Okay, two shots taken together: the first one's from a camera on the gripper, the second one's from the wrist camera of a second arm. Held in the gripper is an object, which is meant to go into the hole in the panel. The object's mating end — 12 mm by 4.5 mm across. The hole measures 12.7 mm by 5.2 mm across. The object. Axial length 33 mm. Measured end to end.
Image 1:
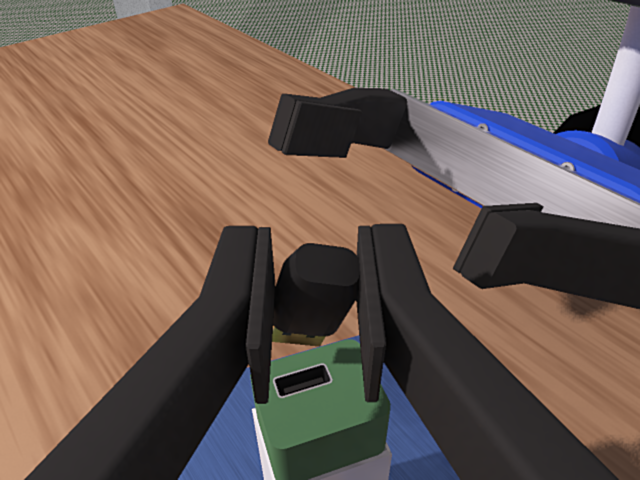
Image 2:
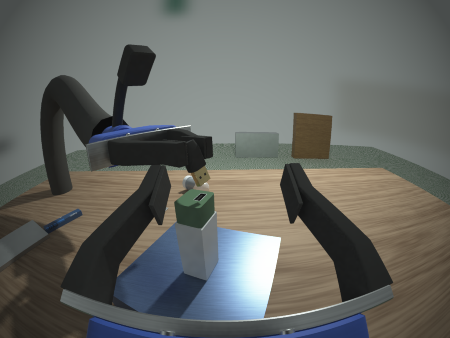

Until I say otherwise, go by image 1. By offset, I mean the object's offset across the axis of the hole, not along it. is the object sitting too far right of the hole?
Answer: no
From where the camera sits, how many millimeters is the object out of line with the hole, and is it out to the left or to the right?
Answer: 1.2 mm, to the left
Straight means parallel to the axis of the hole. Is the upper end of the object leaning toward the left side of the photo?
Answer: No
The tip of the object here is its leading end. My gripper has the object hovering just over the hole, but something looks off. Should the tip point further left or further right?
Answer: Further right.
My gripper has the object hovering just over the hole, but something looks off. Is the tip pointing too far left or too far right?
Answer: Too far left.
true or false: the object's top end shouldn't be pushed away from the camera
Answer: false
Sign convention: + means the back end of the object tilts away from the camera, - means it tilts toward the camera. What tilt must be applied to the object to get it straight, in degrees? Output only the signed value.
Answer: +17
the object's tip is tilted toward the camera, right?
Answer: no
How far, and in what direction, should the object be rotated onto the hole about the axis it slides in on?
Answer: 19 degrees counterclockwise
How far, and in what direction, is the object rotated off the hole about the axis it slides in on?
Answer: 19 degrees clockwise
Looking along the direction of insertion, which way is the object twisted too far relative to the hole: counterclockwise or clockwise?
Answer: clockwise
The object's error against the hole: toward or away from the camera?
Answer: Away
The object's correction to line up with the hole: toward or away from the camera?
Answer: Toward
